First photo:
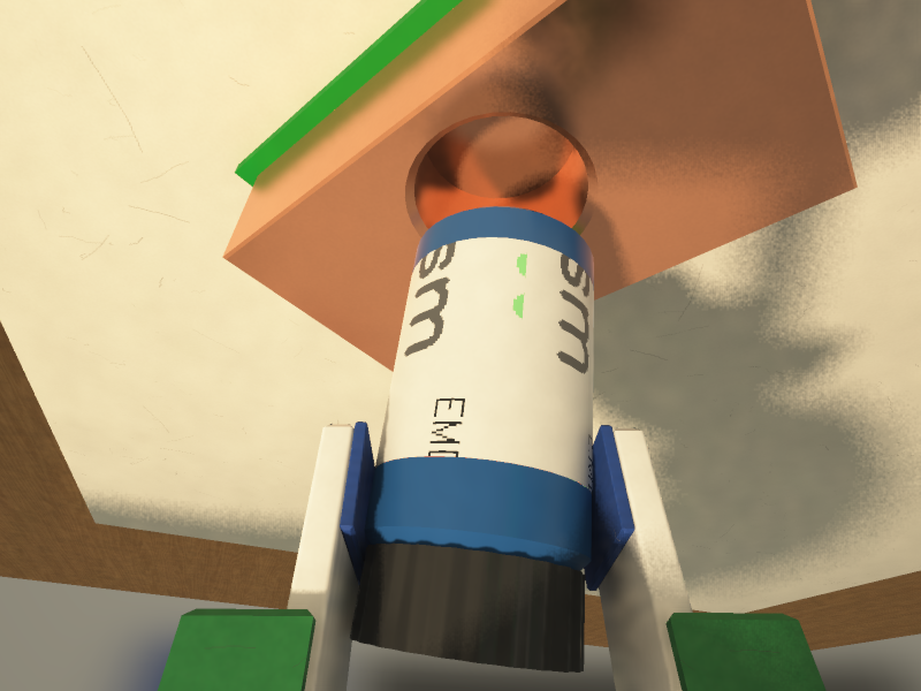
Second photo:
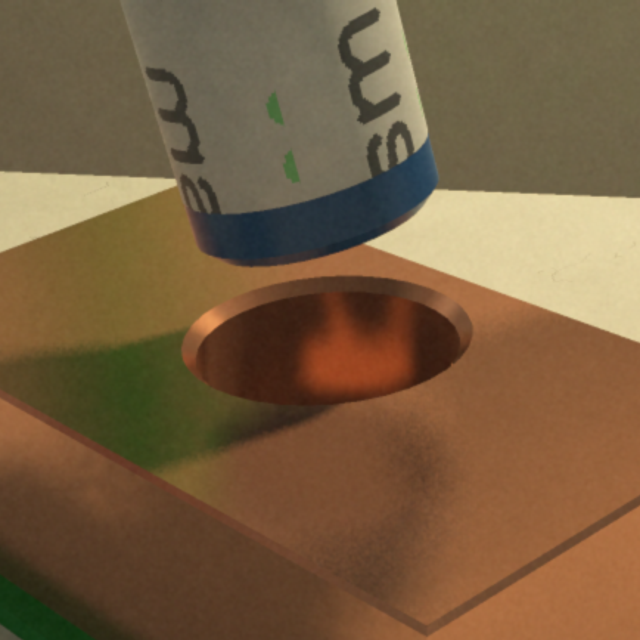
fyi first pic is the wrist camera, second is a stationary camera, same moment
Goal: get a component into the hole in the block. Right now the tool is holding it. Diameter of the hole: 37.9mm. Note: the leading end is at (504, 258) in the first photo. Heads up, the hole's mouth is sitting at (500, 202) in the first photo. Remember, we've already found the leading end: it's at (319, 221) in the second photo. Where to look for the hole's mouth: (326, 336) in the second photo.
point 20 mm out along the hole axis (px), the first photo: (501, 267)
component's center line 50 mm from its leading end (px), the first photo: (478, 520)
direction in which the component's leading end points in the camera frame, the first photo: [0.12, -0.89, 0.45]
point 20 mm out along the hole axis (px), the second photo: (316, 204)
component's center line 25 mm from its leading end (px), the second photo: (270, 44)
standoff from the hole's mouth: 17.8 mm
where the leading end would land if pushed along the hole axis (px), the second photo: (328, 337)
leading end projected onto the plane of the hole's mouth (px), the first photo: (503, 201)
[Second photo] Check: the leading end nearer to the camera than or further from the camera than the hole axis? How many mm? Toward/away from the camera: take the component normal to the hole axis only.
nearer, 0.6 mm
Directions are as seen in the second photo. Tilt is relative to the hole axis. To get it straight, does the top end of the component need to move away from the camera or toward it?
Toward
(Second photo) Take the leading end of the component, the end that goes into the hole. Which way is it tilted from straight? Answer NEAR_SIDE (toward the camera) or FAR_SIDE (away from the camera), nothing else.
NEAR_SIDE
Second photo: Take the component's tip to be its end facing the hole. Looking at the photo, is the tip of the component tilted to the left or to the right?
To the right.
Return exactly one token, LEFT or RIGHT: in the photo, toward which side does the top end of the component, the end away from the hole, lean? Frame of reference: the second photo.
LEFT
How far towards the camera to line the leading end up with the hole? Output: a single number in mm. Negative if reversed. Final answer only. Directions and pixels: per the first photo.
-0.3
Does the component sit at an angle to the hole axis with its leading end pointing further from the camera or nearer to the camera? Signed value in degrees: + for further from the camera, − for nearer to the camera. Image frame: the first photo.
-10
